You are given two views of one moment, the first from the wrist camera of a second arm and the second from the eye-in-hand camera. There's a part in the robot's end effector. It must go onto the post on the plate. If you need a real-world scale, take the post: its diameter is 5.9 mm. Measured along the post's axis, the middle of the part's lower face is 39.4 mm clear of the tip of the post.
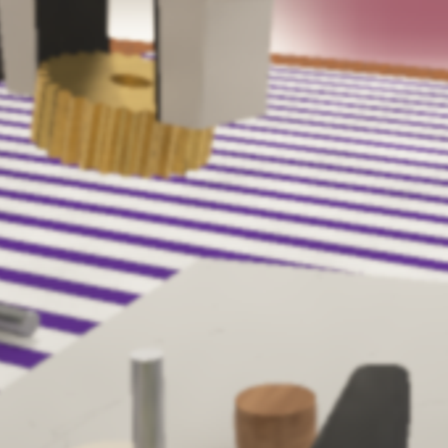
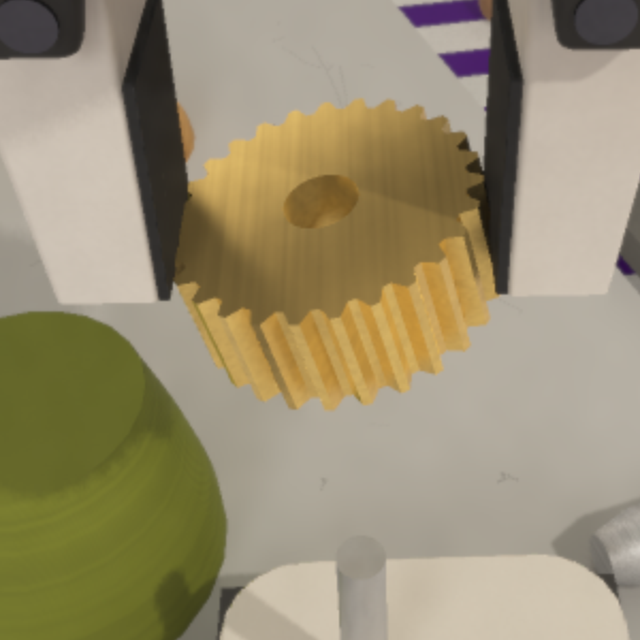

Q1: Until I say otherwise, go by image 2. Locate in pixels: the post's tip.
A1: (360, 557)
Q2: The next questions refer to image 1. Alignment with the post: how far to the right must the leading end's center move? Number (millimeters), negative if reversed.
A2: 3.3
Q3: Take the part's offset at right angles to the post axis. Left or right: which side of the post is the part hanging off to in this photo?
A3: left
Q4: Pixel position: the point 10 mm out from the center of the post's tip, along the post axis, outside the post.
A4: (145, 301)
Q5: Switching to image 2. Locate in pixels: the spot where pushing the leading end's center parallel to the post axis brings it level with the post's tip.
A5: (360, 524)
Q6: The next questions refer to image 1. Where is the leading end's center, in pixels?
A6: (121, 144)
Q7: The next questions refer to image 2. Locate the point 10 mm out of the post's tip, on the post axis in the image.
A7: (358, 505)
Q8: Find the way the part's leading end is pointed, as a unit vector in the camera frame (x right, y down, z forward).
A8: [0.23, 0.75, 0.63]
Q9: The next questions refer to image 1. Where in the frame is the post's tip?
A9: (146, 354)
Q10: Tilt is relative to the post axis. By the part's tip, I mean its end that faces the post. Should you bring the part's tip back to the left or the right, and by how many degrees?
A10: The right, 9°
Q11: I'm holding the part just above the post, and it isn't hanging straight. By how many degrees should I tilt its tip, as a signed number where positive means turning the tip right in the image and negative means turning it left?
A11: 9°
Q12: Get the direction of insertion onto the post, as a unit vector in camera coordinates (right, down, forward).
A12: [-0.02, 0.98, 0.19]
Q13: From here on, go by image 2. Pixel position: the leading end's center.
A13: (351, 285)
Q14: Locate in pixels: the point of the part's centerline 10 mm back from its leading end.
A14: (325, 212)
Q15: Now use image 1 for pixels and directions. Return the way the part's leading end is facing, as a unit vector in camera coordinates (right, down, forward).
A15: [-0.21, 0.93, 0.29]
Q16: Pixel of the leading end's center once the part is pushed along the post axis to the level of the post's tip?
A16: (127, 361)
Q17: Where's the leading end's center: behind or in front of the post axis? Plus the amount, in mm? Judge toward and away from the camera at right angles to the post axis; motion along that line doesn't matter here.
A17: In front, 2.9 mm
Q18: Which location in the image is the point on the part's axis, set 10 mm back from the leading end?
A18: (129, 89)
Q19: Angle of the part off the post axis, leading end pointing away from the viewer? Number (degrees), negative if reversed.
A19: 9
